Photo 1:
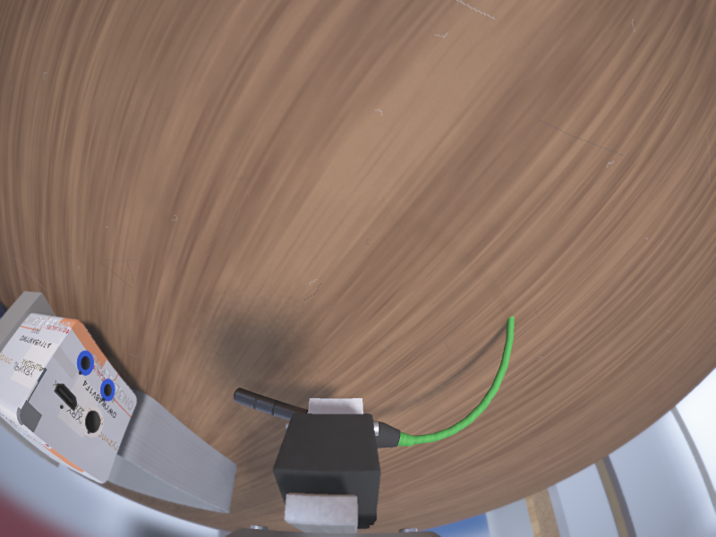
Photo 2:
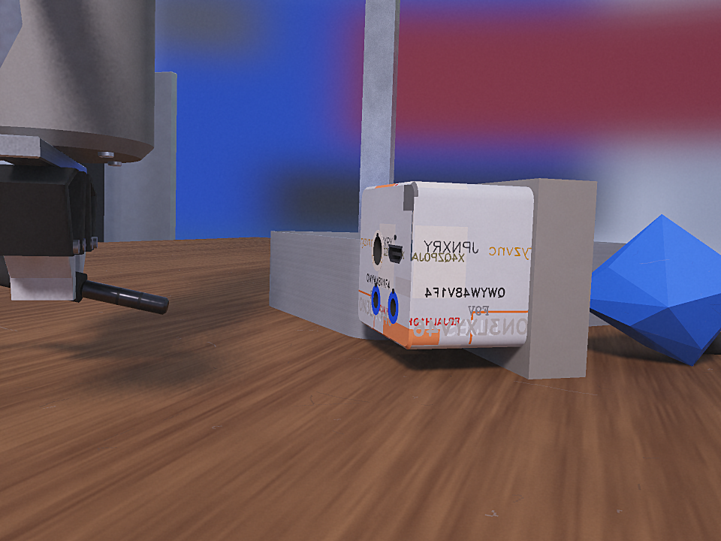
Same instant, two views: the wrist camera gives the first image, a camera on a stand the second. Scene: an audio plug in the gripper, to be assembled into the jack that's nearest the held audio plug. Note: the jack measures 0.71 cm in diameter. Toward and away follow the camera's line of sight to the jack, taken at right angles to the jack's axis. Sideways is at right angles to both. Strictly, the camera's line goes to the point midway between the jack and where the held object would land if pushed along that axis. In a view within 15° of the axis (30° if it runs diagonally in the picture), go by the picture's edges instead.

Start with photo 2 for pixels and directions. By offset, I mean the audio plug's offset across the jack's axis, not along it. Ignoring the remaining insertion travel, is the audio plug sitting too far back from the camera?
Yes.
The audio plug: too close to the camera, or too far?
Too far
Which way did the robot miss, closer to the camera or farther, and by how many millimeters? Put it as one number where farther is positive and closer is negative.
+5 mm
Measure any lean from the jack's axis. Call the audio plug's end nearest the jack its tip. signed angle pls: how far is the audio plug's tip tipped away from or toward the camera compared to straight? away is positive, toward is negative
-7°
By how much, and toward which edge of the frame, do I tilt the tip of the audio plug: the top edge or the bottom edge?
13° toward the top edge
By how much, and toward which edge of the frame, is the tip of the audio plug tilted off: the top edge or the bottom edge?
13° toward the bottom edge
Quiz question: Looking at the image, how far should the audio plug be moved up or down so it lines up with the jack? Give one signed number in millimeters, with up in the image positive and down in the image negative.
-1 mm
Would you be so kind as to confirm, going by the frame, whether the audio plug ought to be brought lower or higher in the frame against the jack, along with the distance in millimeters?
Lower, 1 mm
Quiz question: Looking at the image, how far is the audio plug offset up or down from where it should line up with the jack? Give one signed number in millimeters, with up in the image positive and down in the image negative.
+1 mm
